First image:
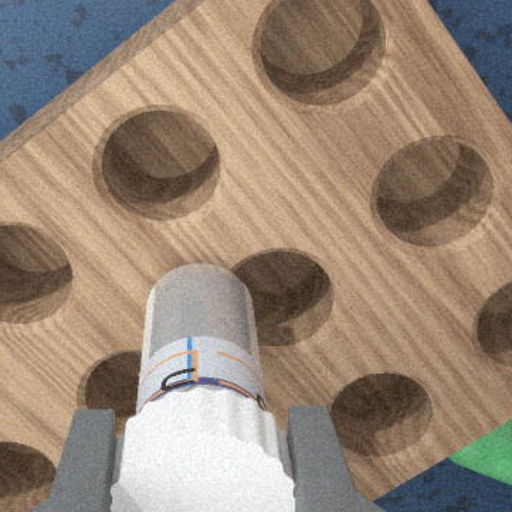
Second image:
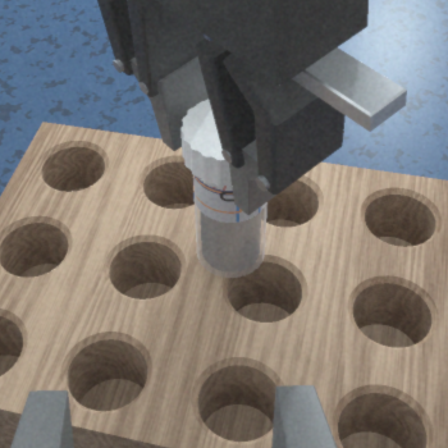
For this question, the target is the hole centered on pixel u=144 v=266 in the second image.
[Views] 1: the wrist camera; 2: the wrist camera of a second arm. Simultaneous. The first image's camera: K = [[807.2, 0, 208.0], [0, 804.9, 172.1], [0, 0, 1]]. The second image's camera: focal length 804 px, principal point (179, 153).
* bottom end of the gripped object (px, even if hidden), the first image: (199, 308)

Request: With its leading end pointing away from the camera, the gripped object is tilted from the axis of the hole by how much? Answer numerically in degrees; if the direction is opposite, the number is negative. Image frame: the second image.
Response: 0
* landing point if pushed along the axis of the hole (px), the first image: (199, 304)

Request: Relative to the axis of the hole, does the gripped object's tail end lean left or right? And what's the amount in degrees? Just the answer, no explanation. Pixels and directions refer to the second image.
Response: 0°
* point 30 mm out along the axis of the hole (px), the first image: (128, 483)
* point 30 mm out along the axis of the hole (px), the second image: (138, 214)
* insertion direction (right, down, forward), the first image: [-0.02, -0.38, 0.93]
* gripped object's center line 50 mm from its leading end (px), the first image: (202, 447)
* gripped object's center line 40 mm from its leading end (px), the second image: (230, 179)
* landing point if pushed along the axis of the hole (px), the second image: (230, 255)
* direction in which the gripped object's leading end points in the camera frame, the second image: [0.04, 0.72, 0.69]
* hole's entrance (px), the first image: (137, 400)
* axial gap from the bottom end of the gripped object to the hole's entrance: 1.8 mm

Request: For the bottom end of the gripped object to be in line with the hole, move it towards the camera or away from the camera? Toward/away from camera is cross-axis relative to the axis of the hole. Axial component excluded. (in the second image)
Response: towards
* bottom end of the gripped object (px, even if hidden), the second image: (230, 252)
